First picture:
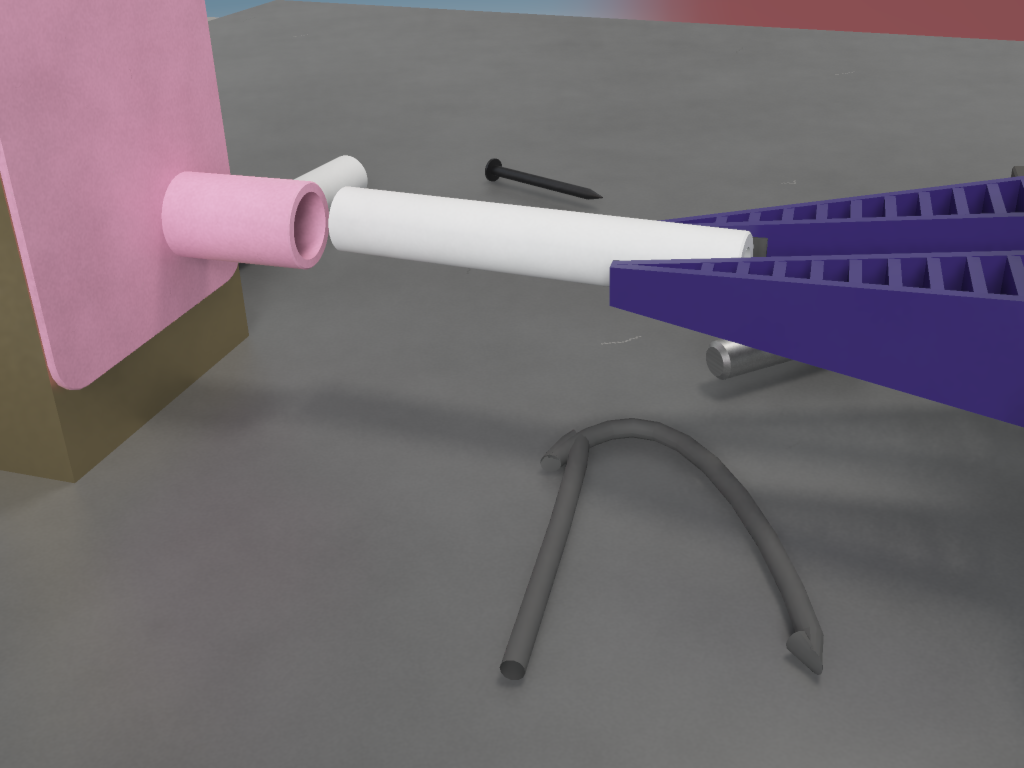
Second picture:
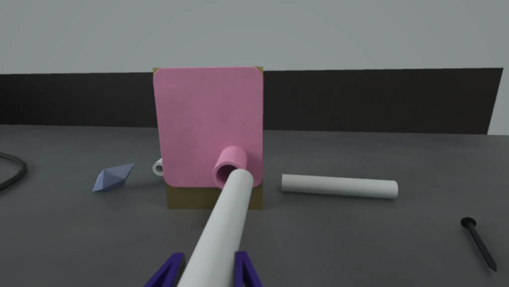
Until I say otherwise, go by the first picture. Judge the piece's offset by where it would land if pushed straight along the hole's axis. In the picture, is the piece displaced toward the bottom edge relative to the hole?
No

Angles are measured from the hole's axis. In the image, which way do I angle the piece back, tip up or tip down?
Tip down

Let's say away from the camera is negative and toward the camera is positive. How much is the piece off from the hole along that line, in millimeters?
-8.2 mm

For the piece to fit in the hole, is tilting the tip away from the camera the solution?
No
